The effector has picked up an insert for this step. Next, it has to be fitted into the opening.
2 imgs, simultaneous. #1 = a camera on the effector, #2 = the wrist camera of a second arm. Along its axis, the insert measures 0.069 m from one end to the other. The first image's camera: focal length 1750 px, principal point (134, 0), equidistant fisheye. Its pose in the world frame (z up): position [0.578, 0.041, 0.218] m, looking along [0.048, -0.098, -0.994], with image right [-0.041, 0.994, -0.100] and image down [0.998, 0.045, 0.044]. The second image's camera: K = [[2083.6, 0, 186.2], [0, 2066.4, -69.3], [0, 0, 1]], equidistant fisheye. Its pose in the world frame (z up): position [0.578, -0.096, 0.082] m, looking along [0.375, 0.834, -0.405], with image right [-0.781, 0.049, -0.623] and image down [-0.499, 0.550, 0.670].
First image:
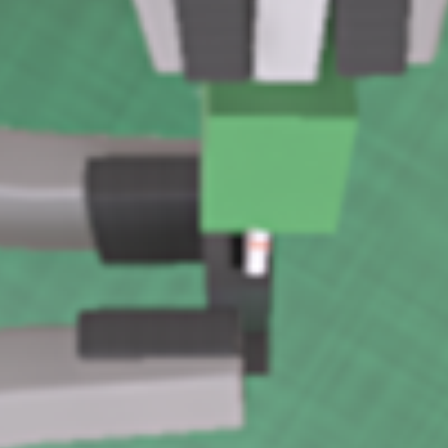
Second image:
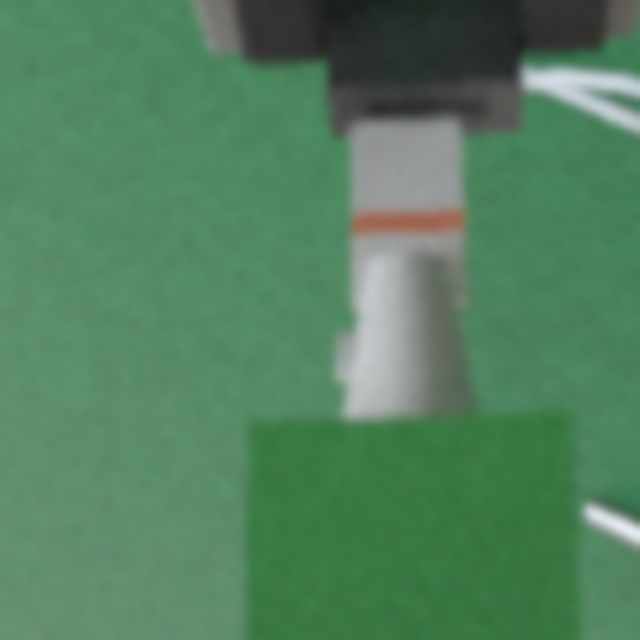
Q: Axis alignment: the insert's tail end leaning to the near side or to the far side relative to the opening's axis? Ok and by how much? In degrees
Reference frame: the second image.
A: Far side, 3°
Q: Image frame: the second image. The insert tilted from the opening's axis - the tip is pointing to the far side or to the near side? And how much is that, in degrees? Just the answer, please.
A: Near side, 3°
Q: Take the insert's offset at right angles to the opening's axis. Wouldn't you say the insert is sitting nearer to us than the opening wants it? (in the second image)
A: No
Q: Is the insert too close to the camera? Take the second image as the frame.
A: No.
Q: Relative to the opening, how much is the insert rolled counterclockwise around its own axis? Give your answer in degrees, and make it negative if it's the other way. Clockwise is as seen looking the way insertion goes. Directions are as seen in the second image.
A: 0
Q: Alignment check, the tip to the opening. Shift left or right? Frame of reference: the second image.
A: Right
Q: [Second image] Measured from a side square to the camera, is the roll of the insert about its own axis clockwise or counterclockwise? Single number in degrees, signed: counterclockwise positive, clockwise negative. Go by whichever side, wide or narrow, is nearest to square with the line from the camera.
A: 1
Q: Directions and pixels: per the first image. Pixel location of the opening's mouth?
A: (238, 233)
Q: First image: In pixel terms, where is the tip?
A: (254, 244)
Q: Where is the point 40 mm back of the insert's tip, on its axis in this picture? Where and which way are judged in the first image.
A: (276, 56)
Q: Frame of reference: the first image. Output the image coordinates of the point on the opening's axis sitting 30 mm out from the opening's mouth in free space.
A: (237, 97)
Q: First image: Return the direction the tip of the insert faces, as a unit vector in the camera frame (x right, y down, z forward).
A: [0.01, 0.56, 0.83]
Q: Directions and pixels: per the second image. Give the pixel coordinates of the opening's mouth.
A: (425, 110)
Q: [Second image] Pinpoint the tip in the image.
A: (405, 125)
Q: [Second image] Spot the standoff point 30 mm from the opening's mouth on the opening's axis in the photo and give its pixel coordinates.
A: (436, 510)
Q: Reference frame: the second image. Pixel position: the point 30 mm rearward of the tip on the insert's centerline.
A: (413, 527)
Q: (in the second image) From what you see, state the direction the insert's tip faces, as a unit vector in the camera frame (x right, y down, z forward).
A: [0.02, -0.86, 0.51]
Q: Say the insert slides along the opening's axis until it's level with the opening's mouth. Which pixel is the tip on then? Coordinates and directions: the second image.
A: (405, 123)
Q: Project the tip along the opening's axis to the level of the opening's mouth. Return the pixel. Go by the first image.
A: (254, 245)
